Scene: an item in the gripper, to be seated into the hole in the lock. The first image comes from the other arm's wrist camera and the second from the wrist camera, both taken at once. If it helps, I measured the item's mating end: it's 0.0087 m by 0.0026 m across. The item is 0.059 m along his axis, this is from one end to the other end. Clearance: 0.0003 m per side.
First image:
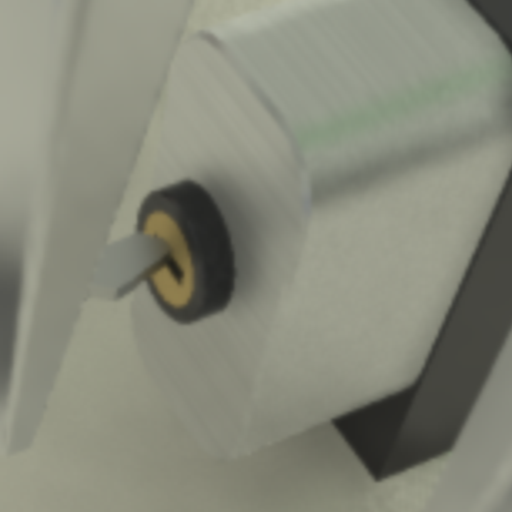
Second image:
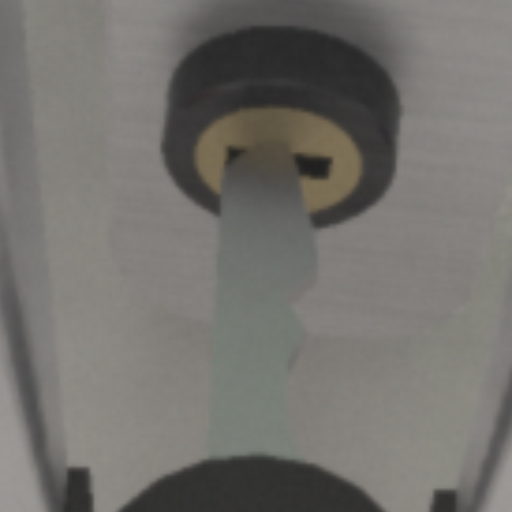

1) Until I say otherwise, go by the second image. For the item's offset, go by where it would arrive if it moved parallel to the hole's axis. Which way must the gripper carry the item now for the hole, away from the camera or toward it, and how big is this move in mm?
Away from the camera, 2 mm.

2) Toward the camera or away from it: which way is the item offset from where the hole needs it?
Toward

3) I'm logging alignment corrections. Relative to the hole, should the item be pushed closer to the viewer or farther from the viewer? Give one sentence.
It should be pushed farther from the viewer.

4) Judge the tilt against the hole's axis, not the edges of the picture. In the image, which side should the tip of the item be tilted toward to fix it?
Right

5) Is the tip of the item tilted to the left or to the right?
The tip is tilted to the left.
